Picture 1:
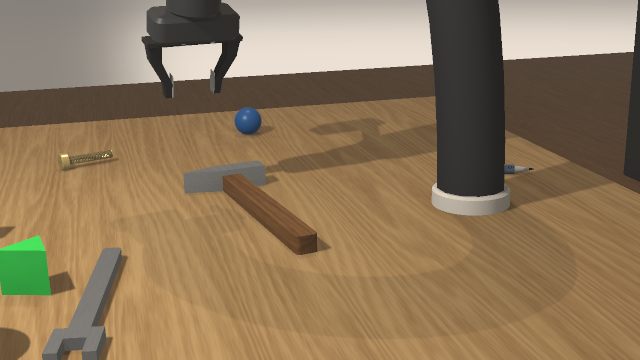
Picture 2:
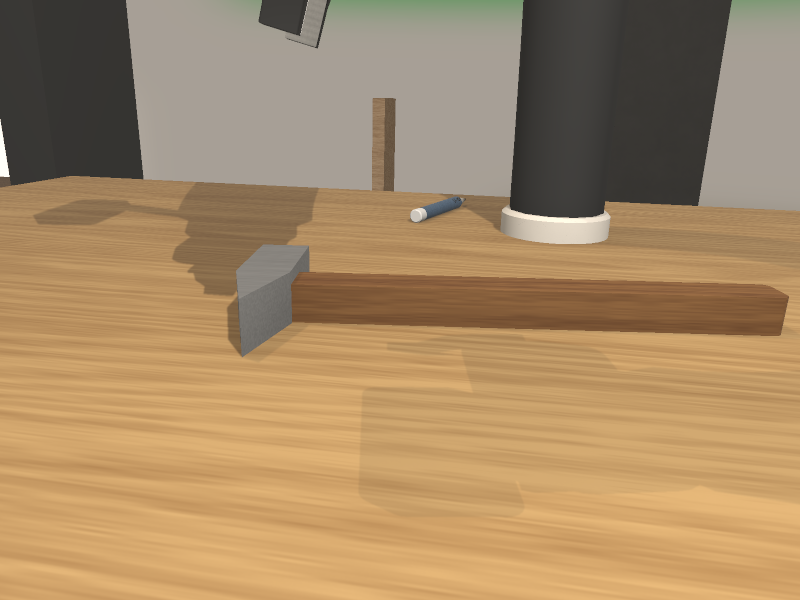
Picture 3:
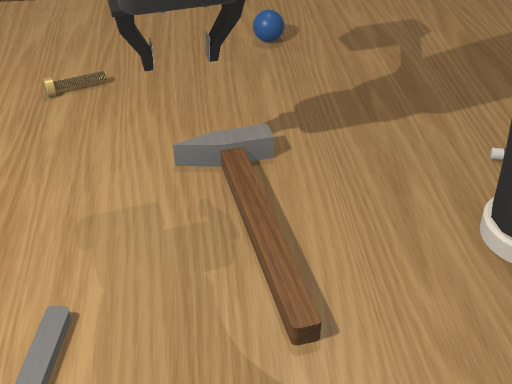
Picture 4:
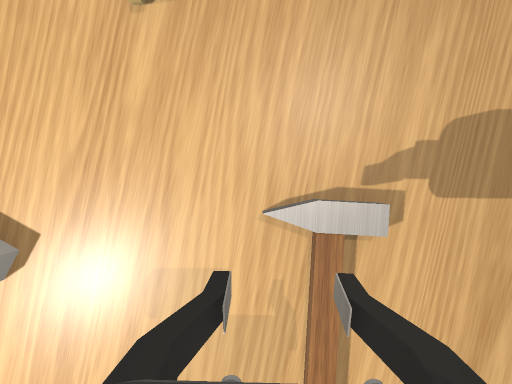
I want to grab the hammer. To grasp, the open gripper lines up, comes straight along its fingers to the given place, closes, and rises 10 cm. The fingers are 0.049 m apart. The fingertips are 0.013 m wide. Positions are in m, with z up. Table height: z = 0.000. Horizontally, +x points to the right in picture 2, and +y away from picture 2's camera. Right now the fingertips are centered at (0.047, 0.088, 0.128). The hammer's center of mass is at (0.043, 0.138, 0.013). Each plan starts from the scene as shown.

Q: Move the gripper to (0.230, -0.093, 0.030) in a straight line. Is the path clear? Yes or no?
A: No

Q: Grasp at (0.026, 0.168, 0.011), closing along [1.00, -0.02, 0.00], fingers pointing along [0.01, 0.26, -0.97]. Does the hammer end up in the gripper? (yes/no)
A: yes
